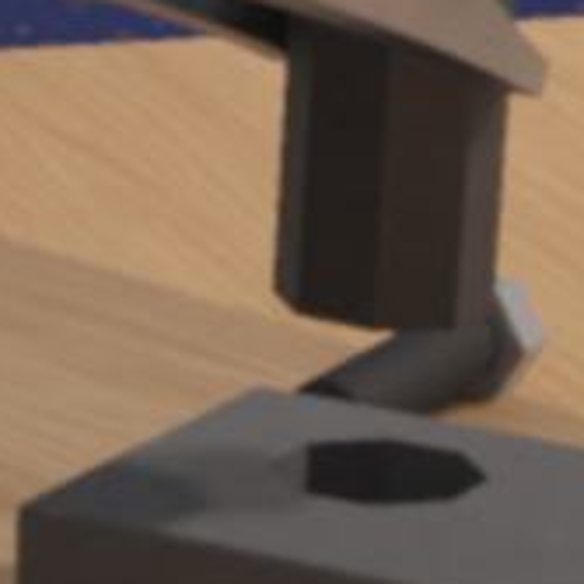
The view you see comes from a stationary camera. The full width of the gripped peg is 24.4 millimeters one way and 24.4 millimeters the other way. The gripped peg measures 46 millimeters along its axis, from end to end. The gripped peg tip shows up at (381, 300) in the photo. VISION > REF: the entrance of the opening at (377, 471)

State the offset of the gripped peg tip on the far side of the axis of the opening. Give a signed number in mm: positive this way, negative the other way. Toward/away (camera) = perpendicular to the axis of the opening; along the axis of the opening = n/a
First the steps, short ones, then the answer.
Bottom at (381, 300), opening at (377, 471)
Gap along the axis ≈ 21.5 mm
Pushed straight in, it lands at (376, 471)
Its miss has a component of 0.3 px to the near side
Scale that way ≈ 2.59 px/mm
Offset = 0.3 / 2.59 = 0.1 mm
Final answer: -0.1
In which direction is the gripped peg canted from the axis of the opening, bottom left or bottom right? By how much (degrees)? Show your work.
Bottom at (381, 300)
30 mm back along its center line: (398, 58)
If it were straight, that would be at (389, 57)
The difference has a component of 9.3 px right
At about 8.58 px/mm, that's 9.3 / 8.58 = 1.1 mm
Its back end leans asin(1.1 / 30) = 2° that way, so its bottom points left
Final answer: Left, 2°
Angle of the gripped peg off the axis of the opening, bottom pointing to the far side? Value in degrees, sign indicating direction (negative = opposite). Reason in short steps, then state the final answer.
If it were straight, the gripped peg would be seen about 74° from end-on
It's seen about 74° from end-on
Its back end leans 74 - 74 = 0°
Final answer: 0
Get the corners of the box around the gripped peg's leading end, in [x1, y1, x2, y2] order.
[275, 271, 488, 331]
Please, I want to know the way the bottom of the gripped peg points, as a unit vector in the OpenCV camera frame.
[-0.02, 0.97, 0.26]
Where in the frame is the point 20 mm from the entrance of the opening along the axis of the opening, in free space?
(382, 312)
